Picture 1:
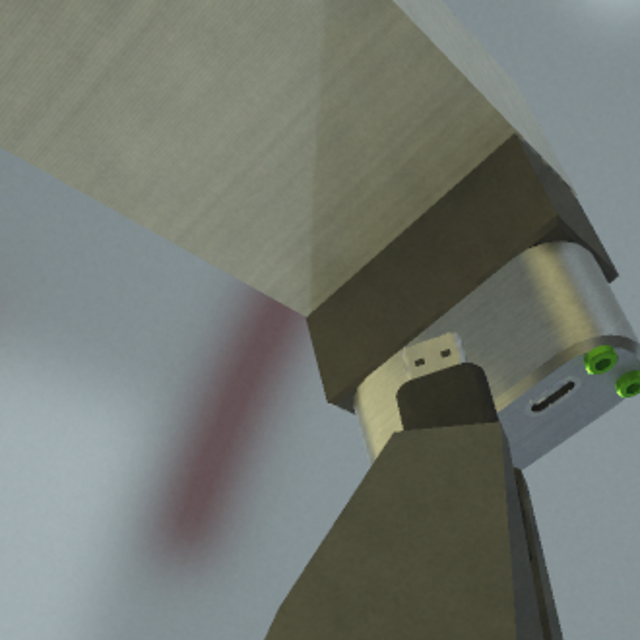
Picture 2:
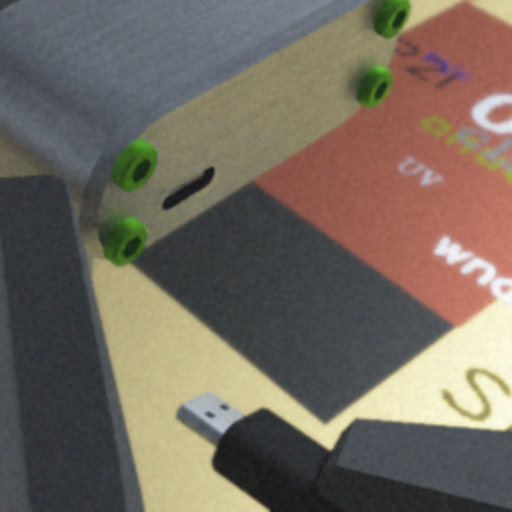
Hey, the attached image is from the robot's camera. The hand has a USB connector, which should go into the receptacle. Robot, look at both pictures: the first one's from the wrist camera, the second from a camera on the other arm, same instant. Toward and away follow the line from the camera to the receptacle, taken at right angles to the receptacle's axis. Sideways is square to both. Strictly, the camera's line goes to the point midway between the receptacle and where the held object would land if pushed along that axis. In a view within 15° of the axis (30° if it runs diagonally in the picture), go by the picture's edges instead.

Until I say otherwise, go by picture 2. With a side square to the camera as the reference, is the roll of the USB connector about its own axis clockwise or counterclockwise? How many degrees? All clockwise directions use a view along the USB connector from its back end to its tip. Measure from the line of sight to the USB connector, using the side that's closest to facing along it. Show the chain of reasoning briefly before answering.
Across its tip, its midline runs from [189, 412] to [195, 396]
Square to the camera, that would run from [186, 412] to [197, 396]
So it's rolled about 29° counterclockwise
Answer: counterclockwise, 29°

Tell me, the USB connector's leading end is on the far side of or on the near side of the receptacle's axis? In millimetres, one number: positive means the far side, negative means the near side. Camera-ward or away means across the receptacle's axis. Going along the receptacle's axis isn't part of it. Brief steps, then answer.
Picture 2: tip at [192, 404], receptacle at [188, 188]
Picture 1: tip at [430, 343], receptacle at [552, 396]
Let g be the gap along the axis, d the offset away from picture 2's camera, and s the offset downward in picture 2
s ≈ 20.1 mm
In picture 2 it looks 15.7 mm out along the axis: 0.89 g + 0.45 d - 0.04 s = 15.7
In picture 1 it looks -12.2 mm across the axis (right is positive): -0.86 d + 0.51 s = -12.2
Solving: g = 5.3 mm, d = 26.1 mm
Answer: 26.1

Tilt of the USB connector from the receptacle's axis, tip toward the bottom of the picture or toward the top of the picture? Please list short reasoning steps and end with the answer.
Tip at [192, 404]
10 mm back along its center line: [258, 450]
If it were straight, that would be at [253, 455]
The difference has a component of 6.1 px toward the top of the picture
At about 8.26 px/mm, that's 6.1 / 8.26 = 0.7 mm
Its back end leans asin(0.7 / 10) = 4° that way, so its tip points toward the bottom of the picture
Answer: down

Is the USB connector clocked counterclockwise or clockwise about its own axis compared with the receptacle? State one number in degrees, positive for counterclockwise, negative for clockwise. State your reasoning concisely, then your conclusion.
Across its tip, its midline runs from [189, 412] to [195, 396]
Matched to the receptacle, that would run from [191, 410] to [193, 397]
So it's rolled about 24° clockwise
Answer: -24

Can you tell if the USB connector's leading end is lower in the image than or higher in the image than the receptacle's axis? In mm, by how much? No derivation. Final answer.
lower, 20.1 mm

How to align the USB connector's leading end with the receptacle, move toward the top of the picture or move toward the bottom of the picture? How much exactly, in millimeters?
up, 20.1 mm

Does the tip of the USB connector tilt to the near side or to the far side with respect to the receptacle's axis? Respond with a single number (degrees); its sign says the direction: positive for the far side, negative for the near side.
-3

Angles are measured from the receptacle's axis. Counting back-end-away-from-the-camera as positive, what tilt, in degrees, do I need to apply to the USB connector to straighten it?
-3 degrees
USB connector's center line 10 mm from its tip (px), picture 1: [445, 403]
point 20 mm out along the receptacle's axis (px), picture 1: [595, 493]
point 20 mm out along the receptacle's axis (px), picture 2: [332, 287]
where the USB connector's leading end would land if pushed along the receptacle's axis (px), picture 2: [163, 380]
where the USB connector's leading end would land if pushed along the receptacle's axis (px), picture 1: [421, 317]
